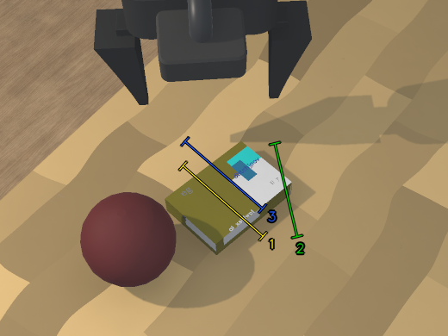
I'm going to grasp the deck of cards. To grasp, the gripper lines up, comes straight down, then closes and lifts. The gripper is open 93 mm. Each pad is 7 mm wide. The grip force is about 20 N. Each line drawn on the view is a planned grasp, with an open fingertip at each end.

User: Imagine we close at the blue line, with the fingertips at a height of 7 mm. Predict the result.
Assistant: A finger hits the deck of cards on the way in.
